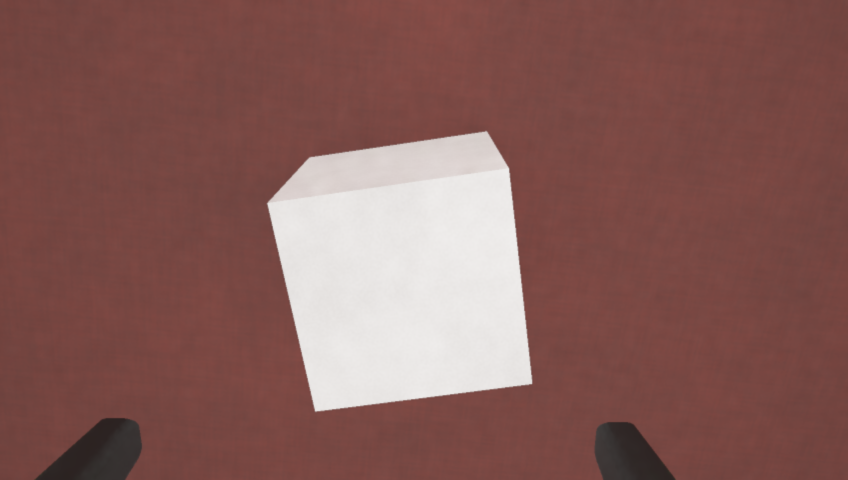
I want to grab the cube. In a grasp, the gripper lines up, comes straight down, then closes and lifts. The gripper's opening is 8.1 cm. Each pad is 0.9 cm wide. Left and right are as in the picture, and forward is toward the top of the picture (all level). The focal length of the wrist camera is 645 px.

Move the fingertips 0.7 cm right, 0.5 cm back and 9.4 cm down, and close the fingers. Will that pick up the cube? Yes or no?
Yes

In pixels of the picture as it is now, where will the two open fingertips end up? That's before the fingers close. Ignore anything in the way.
(290, 275) and (544, 276)

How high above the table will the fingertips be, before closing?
3.2 cm
